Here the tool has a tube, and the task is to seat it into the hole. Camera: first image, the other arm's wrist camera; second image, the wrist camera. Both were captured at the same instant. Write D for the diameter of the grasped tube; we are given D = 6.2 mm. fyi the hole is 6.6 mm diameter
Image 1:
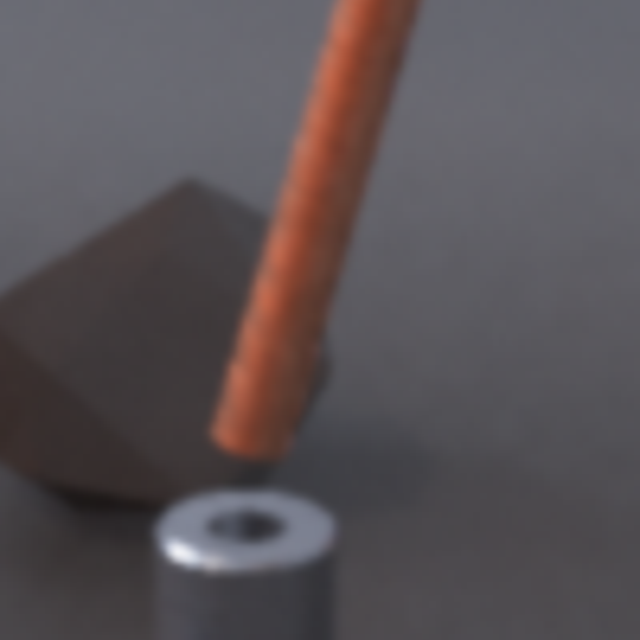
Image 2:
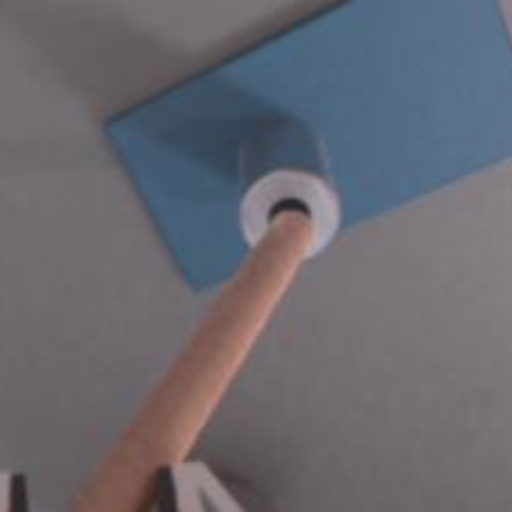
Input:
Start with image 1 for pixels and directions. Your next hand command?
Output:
Tilt the tube's back end 15° left and 4° towards the camera, pivoting on its tip. Move the tube 0.9 mm away from the camera. Then push it straight in.
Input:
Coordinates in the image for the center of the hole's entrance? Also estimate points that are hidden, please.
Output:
[247, 526]
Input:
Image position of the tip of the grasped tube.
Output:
[250, 443]
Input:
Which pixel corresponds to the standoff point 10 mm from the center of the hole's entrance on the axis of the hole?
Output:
[247, 411]
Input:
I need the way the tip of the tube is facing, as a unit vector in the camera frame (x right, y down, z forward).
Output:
[-0.26, 0.90, 0.35]
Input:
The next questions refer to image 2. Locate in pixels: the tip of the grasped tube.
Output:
[292, 231]
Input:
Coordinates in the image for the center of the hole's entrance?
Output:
[289, 218]
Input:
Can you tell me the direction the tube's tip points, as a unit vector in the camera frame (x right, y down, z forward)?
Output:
[0.40, -0.47, 0.79]
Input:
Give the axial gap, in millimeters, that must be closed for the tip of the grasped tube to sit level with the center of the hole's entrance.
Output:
7.7 mm
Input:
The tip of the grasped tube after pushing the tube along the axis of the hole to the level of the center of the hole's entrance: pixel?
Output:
[289, 212]
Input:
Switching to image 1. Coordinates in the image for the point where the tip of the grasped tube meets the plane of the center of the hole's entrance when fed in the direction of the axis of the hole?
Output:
[249, 531]
